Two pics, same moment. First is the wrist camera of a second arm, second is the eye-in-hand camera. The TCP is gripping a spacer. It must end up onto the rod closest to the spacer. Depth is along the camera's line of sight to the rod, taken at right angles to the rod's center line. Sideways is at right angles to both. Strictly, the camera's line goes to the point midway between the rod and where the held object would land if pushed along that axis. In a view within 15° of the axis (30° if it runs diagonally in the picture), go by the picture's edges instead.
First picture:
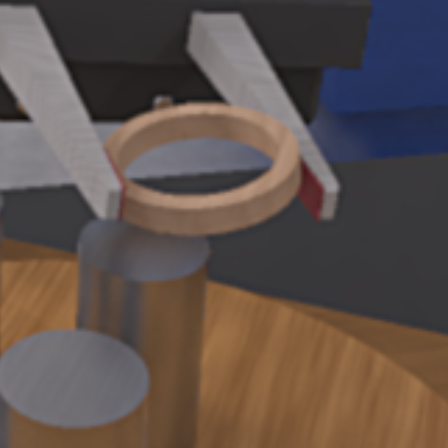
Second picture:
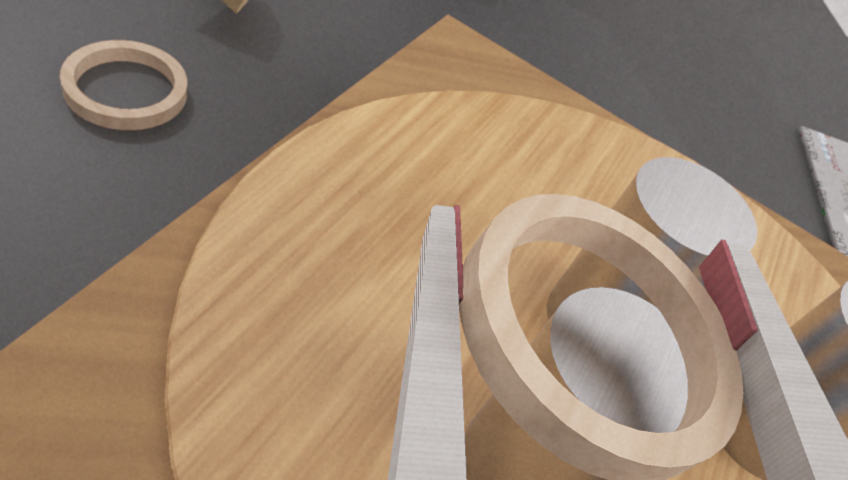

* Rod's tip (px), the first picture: [143, 244]
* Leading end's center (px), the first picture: [199, 178]
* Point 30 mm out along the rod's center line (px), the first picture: [151, 96]
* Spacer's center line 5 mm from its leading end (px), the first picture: [197, 155]
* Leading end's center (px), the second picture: [589, 336]
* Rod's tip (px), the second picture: [627, 356]
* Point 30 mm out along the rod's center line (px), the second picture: [756, 228]
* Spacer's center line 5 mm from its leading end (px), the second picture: [613, 316]
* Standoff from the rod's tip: 10.0 mm
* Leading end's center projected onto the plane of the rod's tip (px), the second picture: [557, 373]
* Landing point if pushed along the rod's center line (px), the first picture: [196, 226]
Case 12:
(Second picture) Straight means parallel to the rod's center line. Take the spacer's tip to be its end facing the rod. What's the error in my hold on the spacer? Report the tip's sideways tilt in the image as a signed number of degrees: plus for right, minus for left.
-6°
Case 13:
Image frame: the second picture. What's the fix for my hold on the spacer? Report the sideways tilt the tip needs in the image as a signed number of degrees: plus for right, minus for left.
6°
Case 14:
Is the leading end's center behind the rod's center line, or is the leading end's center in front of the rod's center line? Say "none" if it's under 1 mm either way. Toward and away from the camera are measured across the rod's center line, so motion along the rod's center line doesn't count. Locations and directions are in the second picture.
In front
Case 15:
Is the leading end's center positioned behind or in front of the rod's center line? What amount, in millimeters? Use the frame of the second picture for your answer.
11.4 mm in front
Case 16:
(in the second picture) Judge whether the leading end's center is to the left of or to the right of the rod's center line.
Left
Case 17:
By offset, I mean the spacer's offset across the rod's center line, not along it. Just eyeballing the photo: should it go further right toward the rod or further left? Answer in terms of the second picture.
It should go further right.
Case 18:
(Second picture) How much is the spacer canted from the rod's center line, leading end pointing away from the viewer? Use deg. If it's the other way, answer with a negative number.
-6
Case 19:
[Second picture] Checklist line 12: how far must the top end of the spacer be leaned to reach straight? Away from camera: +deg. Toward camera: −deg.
-6°
